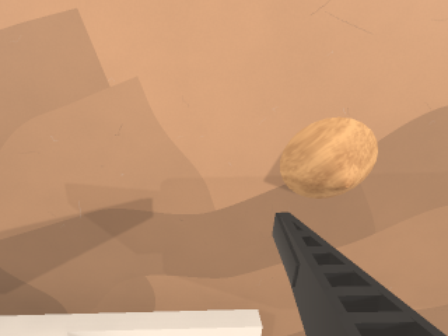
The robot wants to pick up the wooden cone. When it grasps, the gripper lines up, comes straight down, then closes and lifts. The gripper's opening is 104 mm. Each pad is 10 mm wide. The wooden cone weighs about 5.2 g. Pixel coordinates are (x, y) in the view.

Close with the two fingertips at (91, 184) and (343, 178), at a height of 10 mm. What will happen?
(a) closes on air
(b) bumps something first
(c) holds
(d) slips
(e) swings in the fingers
b
